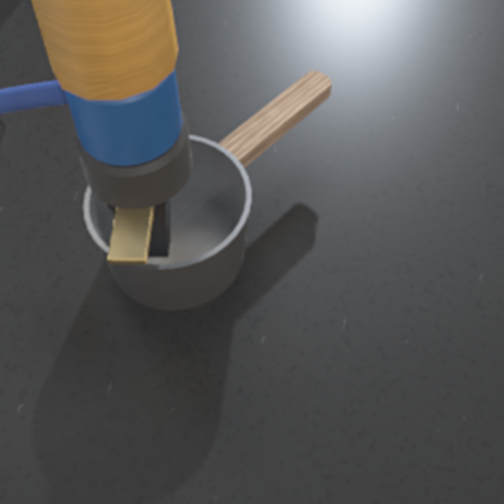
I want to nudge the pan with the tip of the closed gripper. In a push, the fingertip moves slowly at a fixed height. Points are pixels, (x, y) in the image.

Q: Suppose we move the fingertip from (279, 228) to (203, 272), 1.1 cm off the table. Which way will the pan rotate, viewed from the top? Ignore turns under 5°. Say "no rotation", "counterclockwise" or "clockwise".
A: clockwise
